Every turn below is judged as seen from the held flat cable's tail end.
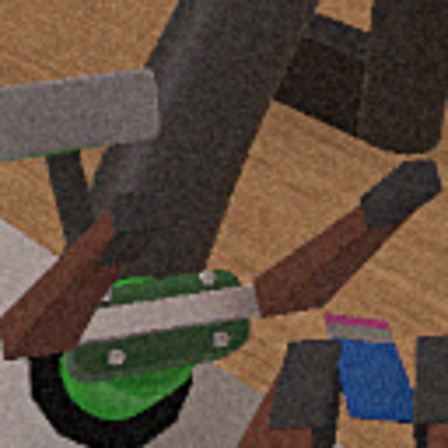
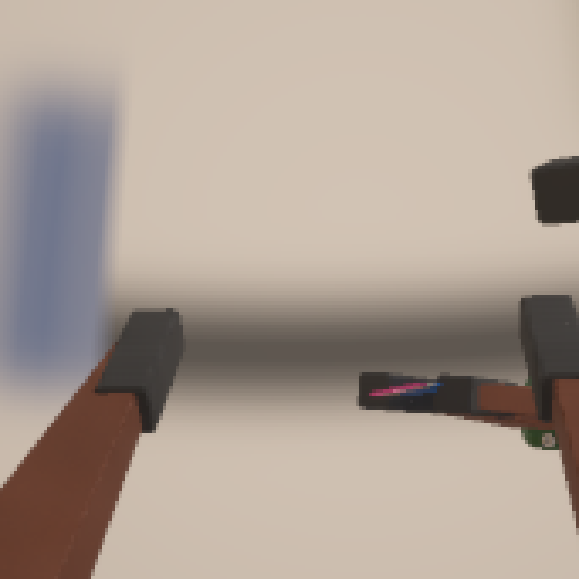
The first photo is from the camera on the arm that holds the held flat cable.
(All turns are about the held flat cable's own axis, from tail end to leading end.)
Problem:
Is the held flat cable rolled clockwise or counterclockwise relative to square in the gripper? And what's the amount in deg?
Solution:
Clockwise, 14°

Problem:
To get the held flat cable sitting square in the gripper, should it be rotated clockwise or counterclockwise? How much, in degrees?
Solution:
Counterclockwise, 14°
